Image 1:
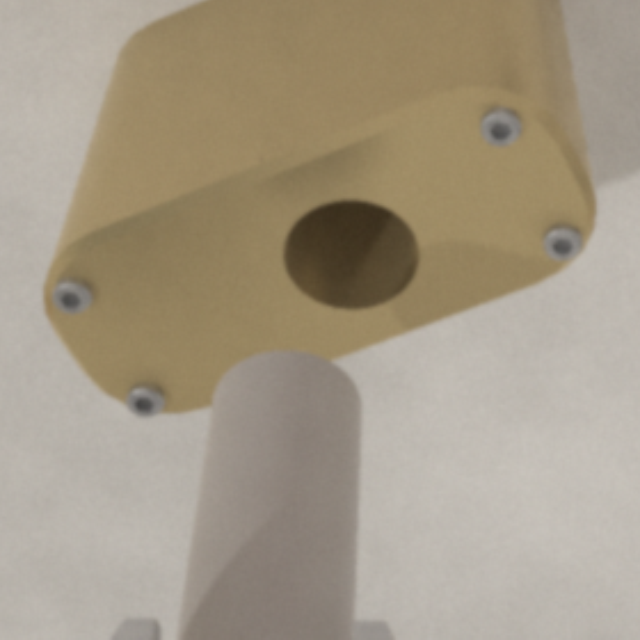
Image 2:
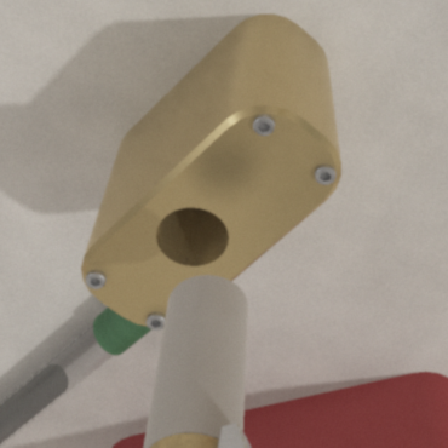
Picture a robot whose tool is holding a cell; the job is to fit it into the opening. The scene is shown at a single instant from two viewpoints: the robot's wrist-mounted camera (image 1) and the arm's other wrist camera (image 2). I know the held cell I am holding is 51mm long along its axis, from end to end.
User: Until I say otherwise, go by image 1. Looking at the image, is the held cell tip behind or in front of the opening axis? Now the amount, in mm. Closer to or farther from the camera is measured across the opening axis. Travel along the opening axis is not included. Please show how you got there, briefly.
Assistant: Image 1: tip at (287, 405), opening at (351, 255)
Image 2: tip at (208, 305), opening at (192, 237)
Let g be the gap along the axis, d the offset away from image 1's camera, and s the offset to the right in image 1
s ≈ -5.3 mm
In image 1 it looks 13.8 mm out along the axis: 0.64 g + 0.77 d + 0.02 s = 13.8
In image 2 it looks 11.1 mm out along the axis: 0.64 g - 0.69 d + 0.33 s = 11.1
Solving: g = 20.9 mm, d = 0.7 mm
Answer: behind, 0.7 mm

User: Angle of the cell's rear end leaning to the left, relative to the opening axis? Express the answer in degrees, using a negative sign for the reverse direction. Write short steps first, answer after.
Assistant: Tip at (287, 405)
20 mm back along its center line: (270, 590)
If it were straight, that would be at (270, 590)
The difference has a component of 0.0 px to the left
At about 12.05 px/mm, that's 0.0 / 12.05 = 0.0 mm
Its rear end leans asin(0.0 / 20) = 0° that way
Answer: 0

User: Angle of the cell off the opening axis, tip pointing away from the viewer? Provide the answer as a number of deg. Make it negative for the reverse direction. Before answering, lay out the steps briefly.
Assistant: If it were straight, the cell would be seen about 45° from end-on
It's seen about 45° from end-on
Its rear end leans 45 - 45 = 0°
Answer: 0
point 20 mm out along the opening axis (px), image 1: (344, 396)
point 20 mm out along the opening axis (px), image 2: (181, 311)
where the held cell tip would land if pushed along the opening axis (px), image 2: (216, 228)
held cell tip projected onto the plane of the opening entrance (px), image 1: (301, 258)
